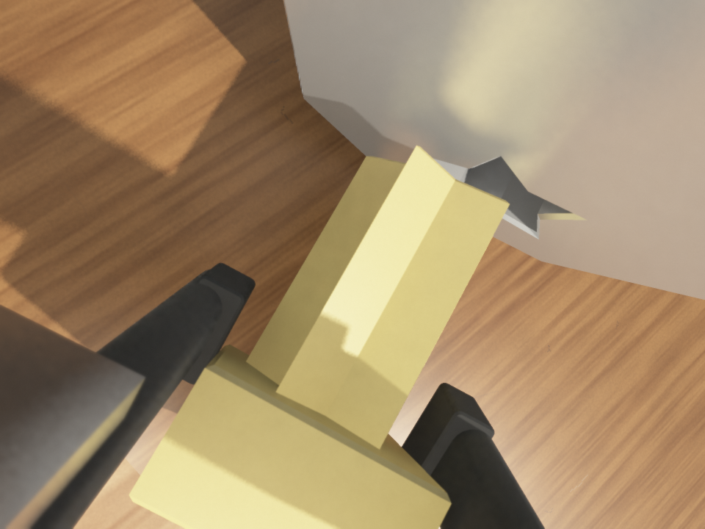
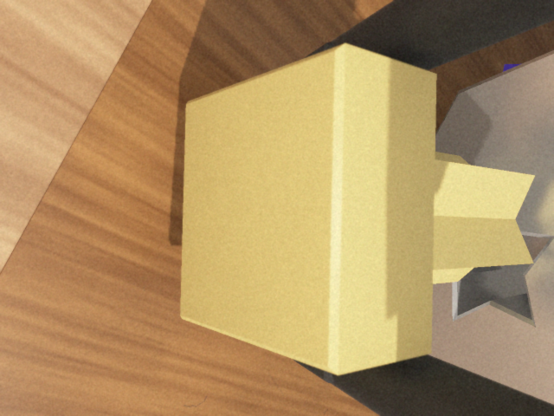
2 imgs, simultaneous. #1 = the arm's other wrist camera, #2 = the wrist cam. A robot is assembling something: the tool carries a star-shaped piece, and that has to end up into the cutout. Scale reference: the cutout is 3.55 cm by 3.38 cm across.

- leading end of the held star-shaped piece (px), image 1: (440, 188)
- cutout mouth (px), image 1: (496, 196)
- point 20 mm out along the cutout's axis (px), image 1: (457, 273)
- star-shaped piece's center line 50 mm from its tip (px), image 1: (328, 390)
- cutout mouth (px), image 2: (485, 263)
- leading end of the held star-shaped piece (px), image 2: (479, 218)
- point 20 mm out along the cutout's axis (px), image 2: (442, 268)
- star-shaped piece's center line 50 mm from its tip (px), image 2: (350, 213)
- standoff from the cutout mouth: 5.7 mm
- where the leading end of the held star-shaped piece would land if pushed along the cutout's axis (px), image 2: (490, 218)
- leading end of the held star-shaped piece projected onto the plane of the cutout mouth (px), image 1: (451, 166)
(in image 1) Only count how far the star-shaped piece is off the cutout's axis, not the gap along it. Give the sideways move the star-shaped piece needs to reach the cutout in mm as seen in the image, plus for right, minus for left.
+11.9 mm
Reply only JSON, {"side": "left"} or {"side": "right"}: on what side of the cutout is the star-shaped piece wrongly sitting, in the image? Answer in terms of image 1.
{"side": "left"}
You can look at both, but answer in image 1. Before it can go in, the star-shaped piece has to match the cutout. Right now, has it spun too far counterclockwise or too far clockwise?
counterclockwise
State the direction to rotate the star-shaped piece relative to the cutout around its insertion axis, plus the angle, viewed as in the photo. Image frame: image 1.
clockwise, 12°
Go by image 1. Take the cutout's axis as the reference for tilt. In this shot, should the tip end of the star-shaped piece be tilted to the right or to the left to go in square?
It should be tilted to the left.
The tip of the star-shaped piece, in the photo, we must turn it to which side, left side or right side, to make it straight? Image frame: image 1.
left
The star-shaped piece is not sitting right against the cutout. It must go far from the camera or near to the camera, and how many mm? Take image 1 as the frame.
Far from the camera, by 4.6 mm.
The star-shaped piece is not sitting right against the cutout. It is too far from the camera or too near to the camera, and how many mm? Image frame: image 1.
Too near to the camera, by 4.6 mm.
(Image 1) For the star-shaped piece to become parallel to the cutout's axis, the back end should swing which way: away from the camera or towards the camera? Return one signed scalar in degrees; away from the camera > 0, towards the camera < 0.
1
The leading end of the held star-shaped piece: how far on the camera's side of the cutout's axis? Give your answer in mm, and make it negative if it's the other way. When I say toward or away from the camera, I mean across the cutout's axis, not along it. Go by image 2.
2.9
